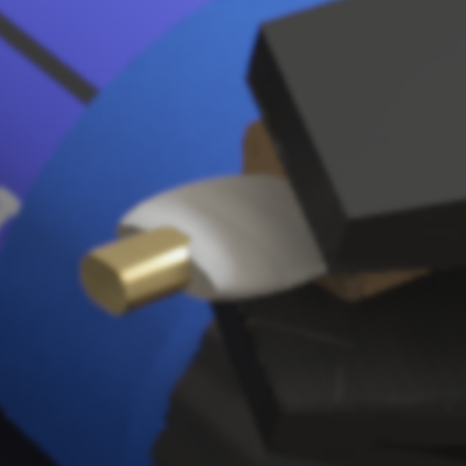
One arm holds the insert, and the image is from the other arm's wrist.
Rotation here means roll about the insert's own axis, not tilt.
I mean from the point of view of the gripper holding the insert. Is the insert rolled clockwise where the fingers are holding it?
yes

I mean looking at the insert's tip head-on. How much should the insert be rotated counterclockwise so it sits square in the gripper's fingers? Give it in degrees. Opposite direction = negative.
-16

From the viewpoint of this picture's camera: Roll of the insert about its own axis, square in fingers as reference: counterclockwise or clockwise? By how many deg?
counterclockwise, 16 degrees

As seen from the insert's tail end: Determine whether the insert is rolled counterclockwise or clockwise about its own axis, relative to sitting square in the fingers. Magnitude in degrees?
clockwise, 16 degrees
